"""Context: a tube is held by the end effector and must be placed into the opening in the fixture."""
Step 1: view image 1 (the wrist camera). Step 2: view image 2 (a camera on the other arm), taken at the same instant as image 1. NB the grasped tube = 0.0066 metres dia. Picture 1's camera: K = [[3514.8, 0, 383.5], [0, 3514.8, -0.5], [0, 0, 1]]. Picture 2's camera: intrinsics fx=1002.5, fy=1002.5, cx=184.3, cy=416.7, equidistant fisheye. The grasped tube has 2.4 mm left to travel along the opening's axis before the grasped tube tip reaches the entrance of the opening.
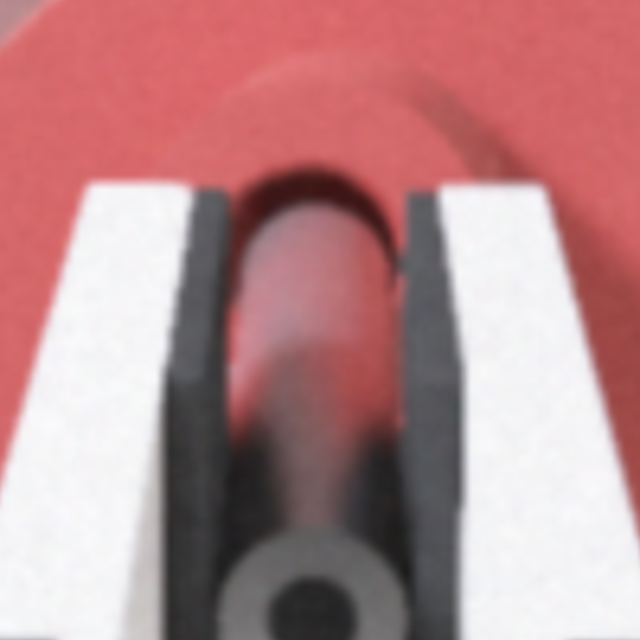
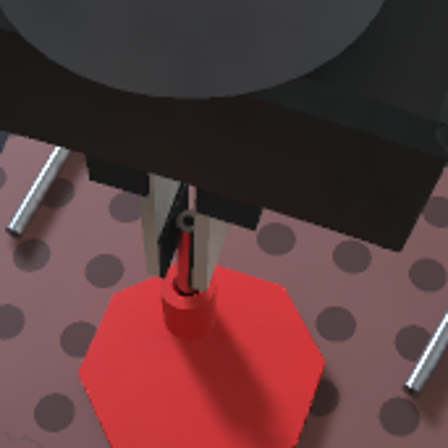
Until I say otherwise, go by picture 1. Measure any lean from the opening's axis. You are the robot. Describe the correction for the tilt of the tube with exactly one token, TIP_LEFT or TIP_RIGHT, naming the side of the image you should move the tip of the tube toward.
TIP_RIGHT
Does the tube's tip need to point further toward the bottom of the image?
Yes
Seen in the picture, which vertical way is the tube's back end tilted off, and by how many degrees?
Down, 7°
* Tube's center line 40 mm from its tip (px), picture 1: (313, 568)
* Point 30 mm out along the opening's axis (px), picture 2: (183, 232)
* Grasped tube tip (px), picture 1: (315, 277)
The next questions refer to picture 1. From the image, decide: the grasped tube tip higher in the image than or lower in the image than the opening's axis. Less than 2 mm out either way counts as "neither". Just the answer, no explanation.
neither
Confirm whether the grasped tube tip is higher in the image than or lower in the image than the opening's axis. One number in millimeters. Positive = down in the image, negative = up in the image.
0.5
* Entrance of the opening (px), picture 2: (187, 284)
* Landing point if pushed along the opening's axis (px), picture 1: (319, 270)
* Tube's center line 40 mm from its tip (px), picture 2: (188, 229)
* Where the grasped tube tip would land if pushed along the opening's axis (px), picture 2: (188, 286)
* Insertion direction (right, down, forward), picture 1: [0.07, -0.05, 1.00]
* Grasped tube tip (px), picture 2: (188, 282)
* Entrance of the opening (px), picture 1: (309, 260)
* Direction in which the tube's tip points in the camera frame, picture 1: [-0.02, -0.17, 0.98]
